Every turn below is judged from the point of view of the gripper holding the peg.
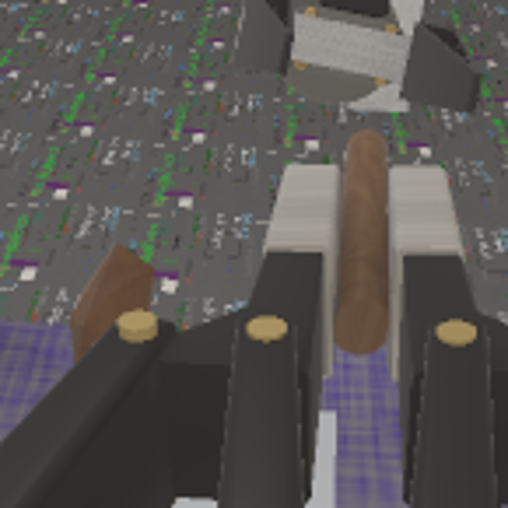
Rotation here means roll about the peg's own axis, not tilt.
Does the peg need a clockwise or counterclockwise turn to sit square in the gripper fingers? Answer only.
Counterclockwise
